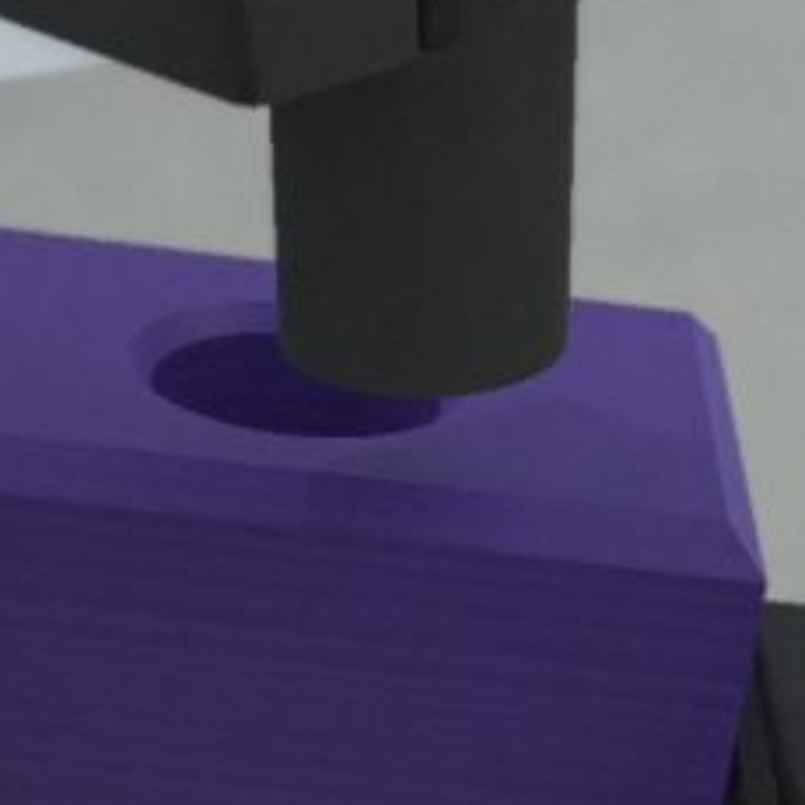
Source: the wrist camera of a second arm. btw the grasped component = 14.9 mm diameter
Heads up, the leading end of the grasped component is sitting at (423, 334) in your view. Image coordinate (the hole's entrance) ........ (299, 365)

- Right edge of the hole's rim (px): (444, 382)
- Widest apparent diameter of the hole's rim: 292 px
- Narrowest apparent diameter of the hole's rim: 112 px
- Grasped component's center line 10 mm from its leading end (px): (422, 147)
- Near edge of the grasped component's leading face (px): (421, 397)
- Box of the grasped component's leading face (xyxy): [278, 277, 567, 397]
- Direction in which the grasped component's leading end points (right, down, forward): [0.00, 0.85, 0.53]
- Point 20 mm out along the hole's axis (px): (332, 26)
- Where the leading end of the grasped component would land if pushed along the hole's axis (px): (404, 488)
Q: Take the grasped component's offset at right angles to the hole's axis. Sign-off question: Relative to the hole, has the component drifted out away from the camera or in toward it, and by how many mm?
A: In toward the camera, 15.2 mm
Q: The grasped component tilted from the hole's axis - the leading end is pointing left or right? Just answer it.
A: Right
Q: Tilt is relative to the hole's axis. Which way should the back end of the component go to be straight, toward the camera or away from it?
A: Away from the camera, by 2.8°.
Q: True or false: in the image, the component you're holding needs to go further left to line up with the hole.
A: True
